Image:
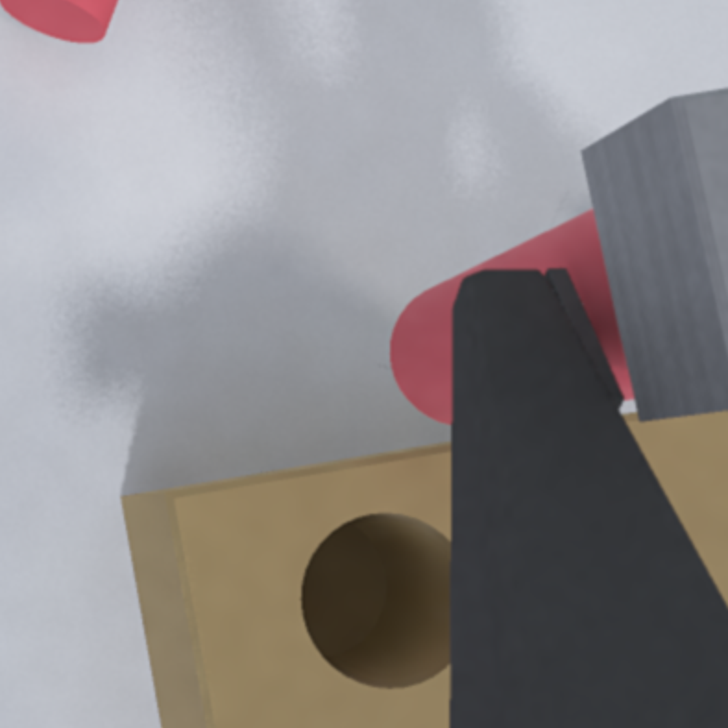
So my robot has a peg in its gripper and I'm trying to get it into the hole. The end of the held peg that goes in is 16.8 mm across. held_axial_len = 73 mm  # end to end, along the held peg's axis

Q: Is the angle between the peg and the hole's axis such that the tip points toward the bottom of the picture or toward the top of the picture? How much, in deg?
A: 0 deg
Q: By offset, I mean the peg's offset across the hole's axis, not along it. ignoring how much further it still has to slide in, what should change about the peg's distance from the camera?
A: make it closer
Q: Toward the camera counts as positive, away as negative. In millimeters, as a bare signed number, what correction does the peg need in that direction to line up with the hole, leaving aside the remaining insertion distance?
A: 10.6
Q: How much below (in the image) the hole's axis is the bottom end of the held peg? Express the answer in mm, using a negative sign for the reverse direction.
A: -27.4
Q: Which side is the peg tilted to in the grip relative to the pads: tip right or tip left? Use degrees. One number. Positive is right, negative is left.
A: 1
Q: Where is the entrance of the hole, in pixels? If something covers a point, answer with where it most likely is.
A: (387, 600)
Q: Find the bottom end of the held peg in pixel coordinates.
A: (462, 353)
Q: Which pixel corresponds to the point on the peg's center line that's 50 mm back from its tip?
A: (681, 283)
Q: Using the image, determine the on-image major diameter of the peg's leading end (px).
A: 148 px
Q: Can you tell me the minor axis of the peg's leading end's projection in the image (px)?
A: 142 px
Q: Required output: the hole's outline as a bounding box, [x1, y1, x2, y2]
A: [300, 512, 474, 688]
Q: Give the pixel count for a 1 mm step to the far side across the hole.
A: 8.7
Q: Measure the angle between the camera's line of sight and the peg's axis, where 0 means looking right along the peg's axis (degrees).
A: 20 deg
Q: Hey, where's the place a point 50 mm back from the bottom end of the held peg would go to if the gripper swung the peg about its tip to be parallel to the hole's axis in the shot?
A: (688, 283)
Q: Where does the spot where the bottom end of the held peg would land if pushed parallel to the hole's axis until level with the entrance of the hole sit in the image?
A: (454, 356)
